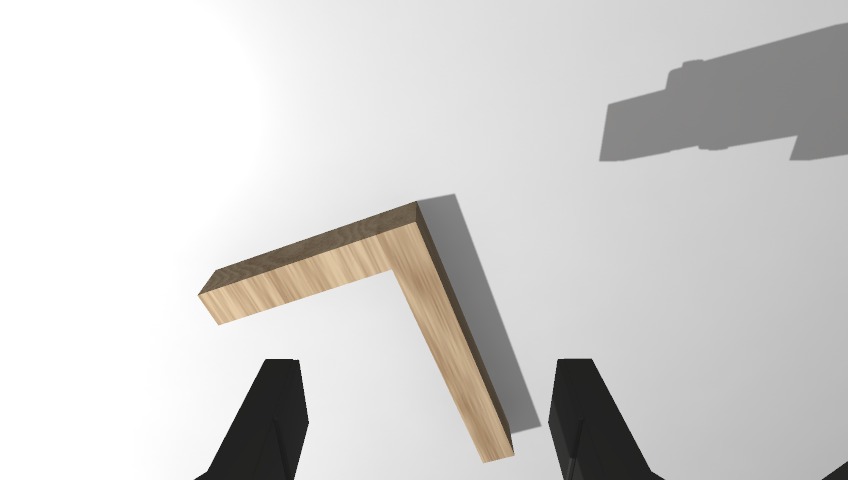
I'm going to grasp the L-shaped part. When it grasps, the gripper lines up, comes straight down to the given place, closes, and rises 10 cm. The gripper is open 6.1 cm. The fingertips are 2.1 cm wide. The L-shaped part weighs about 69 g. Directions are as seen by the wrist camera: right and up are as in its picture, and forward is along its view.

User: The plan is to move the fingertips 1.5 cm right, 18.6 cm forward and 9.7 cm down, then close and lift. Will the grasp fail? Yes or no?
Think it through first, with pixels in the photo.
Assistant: Open fingertips: (399, 457) and (498, 457)
Their height above the table: 1.3 cm
Way in: clear.
The fingers overlap it by 1.1 cm from their tips.
They only catch its edge, so the first finger pushes it aside.
Answer: Yes

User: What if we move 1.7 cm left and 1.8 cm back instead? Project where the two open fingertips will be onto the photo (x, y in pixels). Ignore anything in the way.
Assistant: (202, 417) and (492, 417)
